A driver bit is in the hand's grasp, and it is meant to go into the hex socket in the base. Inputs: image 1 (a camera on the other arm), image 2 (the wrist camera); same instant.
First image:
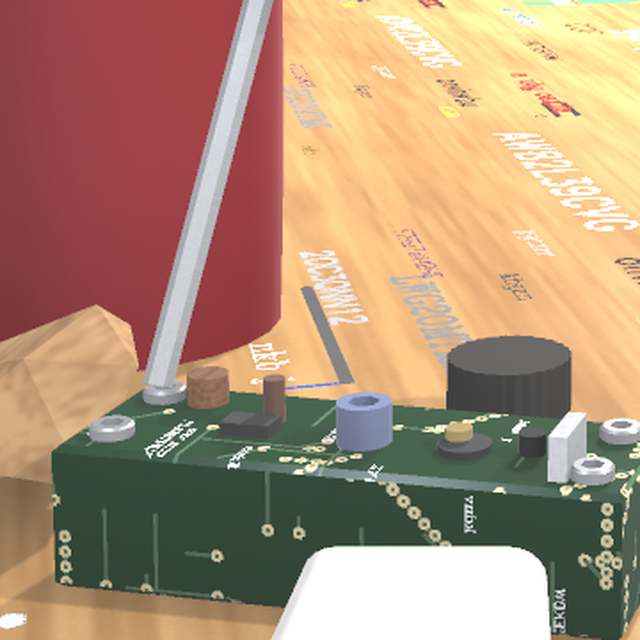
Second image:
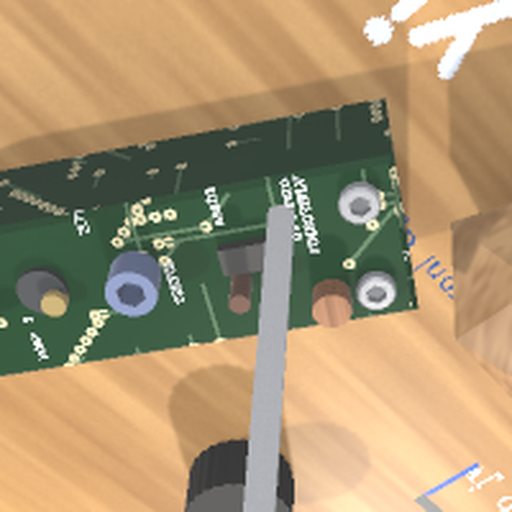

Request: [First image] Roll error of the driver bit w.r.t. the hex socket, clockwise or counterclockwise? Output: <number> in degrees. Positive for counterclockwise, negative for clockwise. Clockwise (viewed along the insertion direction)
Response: -12
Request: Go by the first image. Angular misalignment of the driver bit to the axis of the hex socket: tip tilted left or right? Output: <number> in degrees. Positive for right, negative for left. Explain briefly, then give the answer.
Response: Tip at (157, 386)
50 mm back along its center line: (255, 13)
If it were straight, that would be at (148, 2)
The difference has a component of 103.4 px right
At about 8.14 px/mm, that's 103.4 / 8.14 = 12.7 mm
Its back end leans asin(12.7 / 50) = 15° that way, so its tip points left
Final answer: -15
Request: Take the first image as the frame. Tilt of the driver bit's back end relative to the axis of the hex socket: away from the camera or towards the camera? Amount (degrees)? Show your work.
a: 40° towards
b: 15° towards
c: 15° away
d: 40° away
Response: If it were straight, the driver bit would be seen about 71° from end-on
It's seen about 86° from end-on
Its back end leans 86 - 71 = 15° away from the camera, so its tip points towards the camera
Final answer: c
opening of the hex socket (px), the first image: (363, 401)
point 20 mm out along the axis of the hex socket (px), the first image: (363, 255)
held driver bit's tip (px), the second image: (281, 212)
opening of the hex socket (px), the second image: (131, 294)
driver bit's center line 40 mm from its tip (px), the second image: (259, 510)
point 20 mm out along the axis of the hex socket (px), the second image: (108, 386)
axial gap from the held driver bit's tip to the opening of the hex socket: 3.8 mm
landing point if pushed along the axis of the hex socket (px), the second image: (282, 197)
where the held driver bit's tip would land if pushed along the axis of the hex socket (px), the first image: (157, 414)
